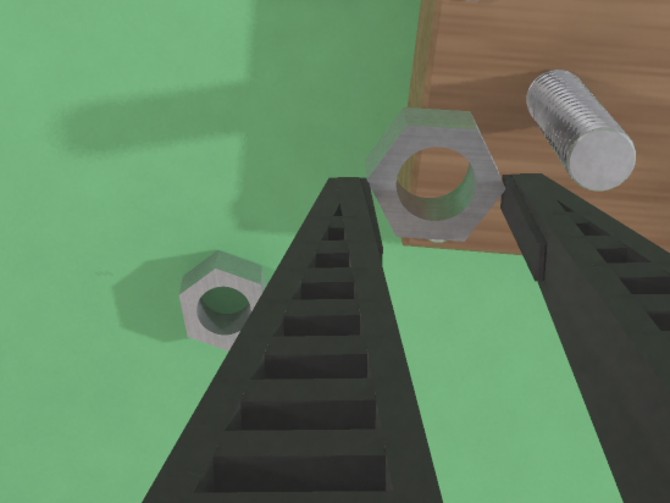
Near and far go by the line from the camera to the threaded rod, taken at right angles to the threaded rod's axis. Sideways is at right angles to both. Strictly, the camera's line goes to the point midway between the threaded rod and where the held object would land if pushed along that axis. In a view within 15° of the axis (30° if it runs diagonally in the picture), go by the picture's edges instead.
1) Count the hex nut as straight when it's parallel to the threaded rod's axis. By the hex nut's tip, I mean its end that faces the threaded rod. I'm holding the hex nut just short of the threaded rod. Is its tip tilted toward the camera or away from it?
Away from the camera.
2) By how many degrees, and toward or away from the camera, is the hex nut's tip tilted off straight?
2 degrees, away from the camera.
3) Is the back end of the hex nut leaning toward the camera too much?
Yes
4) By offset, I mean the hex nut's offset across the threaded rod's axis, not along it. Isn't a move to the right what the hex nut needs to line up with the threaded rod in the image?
Yes
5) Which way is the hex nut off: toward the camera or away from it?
Toward the camera, 12.6 mm.
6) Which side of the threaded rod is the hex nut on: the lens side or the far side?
the lens side
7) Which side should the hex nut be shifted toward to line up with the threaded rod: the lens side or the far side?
the far side
